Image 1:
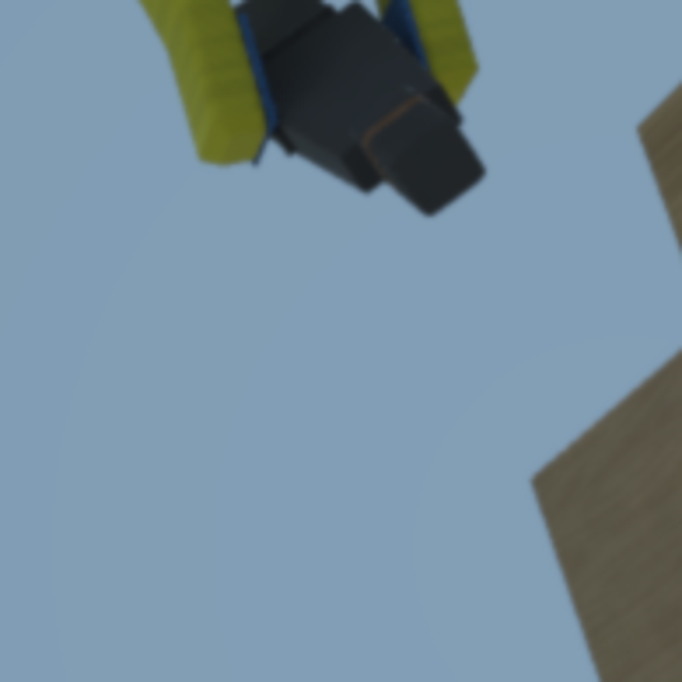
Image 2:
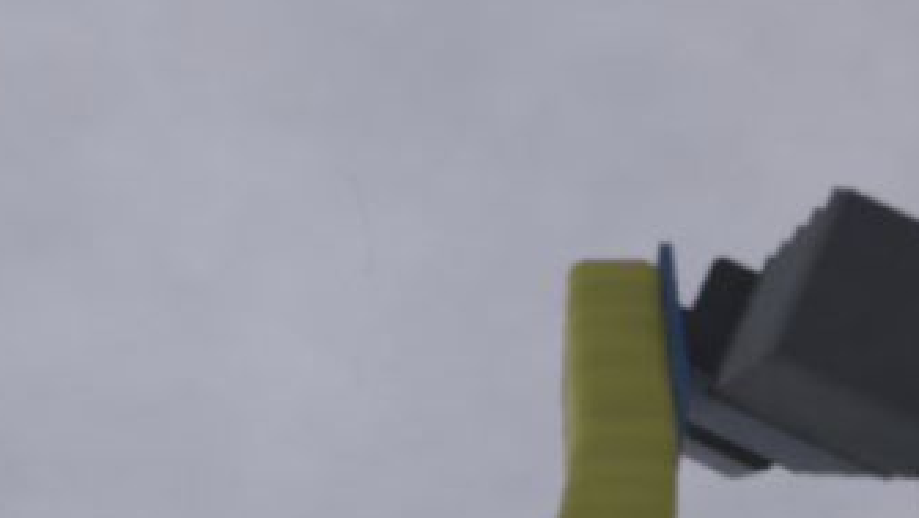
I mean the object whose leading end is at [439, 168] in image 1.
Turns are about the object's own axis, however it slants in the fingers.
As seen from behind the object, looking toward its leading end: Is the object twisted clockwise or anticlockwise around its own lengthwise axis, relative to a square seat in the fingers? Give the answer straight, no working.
Clockwise
